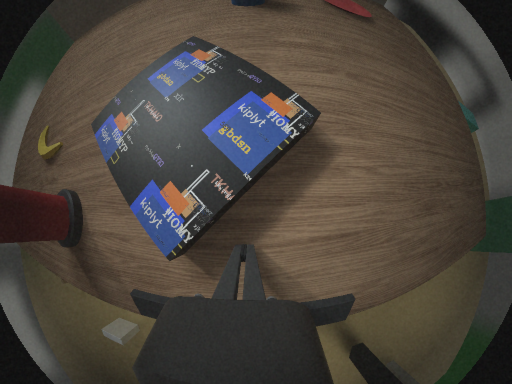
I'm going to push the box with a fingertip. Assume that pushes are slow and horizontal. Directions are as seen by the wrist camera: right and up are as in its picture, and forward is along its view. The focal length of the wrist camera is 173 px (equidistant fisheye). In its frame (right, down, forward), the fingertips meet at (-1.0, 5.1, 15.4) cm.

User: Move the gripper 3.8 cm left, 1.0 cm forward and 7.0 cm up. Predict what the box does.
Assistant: It slides along with almost no turn.

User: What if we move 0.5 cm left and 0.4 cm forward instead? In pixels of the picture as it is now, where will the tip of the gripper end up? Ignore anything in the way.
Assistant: (239, 246)

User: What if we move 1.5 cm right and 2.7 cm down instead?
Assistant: (260, 273)

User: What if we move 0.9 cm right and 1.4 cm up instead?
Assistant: (254, 233)
